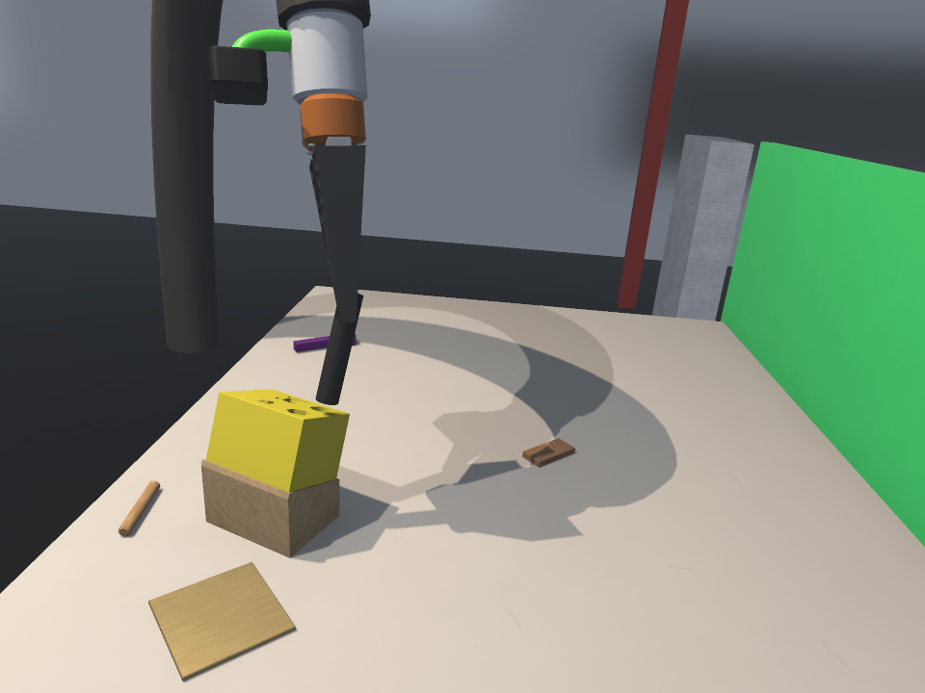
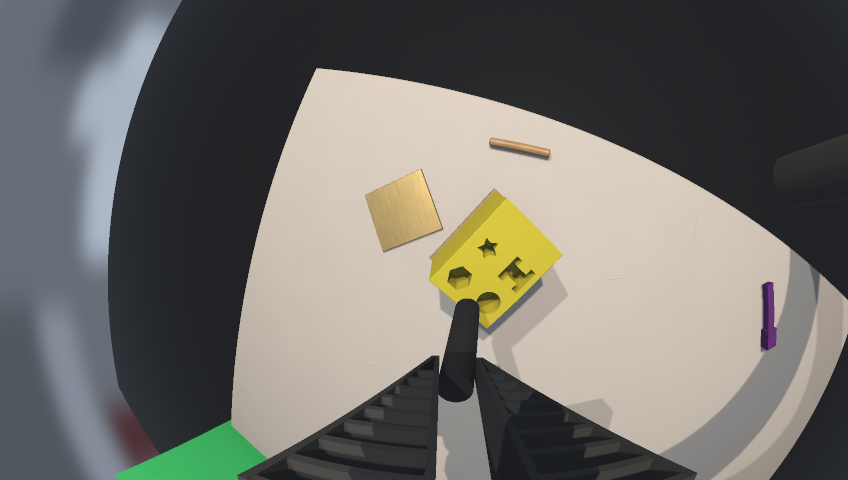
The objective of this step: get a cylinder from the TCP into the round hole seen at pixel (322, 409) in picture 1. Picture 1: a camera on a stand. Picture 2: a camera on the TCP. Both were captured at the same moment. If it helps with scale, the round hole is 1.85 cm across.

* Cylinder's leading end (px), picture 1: (326, 401)
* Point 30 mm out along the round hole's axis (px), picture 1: (329, 372)
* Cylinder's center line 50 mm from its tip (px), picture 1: (341, 338)
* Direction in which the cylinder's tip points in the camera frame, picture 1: [-0.25, 0.95, 0.17]
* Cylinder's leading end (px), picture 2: (467, 309)
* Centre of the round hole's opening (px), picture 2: (488, 303)
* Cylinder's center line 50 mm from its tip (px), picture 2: (461, 348)
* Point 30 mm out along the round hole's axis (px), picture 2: (493, 322)
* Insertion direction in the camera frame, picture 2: [0.07, -0.24, 0.97]
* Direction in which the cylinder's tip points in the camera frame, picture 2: [0.19, -0.24, 0.95]
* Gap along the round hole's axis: 10.3 mm
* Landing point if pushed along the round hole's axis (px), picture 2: (466, 303)
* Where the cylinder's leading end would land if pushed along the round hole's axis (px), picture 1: (324, 414)

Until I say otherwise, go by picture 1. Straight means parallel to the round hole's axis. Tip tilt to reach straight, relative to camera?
7° toward the camera.

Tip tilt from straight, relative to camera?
7° away from the camera.

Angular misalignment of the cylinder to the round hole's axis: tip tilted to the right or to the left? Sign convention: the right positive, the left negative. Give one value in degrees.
-1

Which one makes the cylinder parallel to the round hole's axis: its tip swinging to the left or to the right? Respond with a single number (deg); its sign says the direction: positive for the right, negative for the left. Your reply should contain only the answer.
1

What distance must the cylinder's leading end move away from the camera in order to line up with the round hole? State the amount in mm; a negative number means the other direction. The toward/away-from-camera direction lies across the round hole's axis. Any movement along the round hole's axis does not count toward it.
16.3

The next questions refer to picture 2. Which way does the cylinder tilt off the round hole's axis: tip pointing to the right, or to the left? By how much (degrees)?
Right, 7°

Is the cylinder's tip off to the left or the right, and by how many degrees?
The right, 7°
